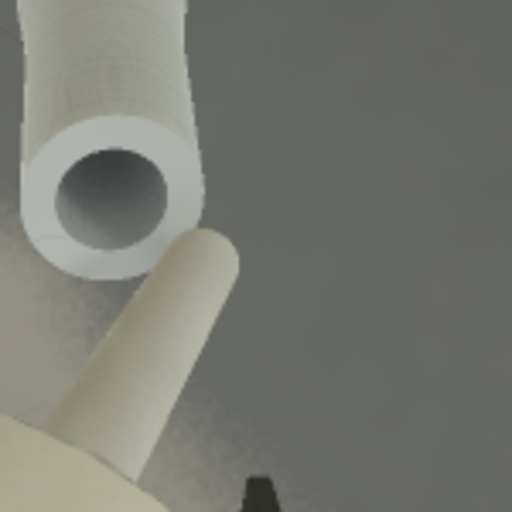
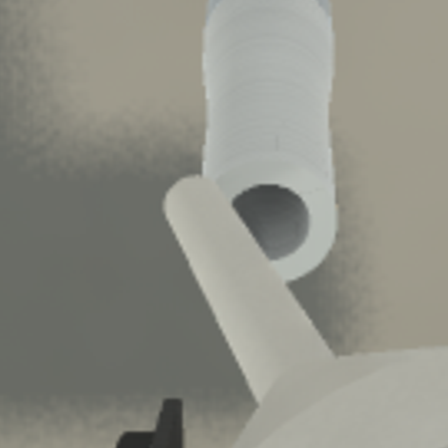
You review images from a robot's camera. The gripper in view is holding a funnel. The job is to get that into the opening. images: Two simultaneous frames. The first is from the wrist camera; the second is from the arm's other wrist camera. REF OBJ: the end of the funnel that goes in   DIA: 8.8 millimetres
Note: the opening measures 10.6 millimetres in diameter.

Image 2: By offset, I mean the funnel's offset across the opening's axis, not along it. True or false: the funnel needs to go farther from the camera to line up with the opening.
True

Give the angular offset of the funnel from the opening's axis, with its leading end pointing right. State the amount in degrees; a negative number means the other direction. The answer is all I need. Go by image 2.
-18.4

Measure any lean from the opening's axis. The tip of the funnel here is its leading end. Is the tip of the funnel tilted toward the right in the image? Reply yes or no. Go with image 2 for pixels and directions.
no

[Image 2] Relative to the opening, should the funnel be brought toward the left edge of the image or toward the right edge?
It should be brought toward the right edge.

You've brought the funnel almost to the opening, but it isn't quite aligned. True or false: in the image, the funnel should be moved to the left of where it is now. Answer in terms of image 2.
False

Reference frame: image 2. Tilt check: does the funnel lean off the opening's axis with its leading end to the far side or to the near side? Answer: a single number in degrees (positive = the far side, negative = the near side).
-2.1

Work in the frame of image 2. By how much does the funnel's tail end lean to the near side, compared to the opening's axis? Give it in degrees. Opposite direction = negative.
-2.1

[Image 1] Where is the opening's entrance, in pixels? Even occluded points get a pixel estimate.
(111, 200)

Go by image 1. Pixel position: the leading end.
(201, 263)

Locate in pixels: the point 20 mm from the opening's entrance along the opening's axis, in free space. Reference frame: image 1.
(116, 311)

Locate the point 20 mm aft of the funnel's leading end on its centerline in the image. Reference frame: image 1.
(144, 359)

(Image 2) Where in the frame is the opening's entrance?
(267, 222)

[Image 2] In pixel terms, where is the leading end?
(192, 201)

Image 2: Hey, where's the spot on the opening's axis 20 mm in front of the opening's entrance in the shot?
(266, 304)

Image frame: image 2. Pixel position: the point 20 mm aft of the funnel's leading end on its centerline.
(241, 285)

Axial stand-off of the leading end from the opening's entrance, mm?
3.0 mm

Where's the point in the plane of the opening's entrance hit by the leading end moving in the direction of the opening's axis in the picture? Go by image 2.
(193, 190)

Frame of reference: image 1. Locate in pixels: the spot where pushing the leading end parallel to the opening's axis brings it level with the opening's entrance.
(199, 247)

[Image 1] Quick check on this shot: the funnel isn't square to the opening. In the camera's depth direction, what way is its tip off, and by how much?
Away from the camera, 7.0°

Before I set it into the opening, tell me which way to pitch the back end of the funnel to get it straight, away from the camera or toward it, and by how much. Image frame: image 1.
Away from the camera by 7.0°
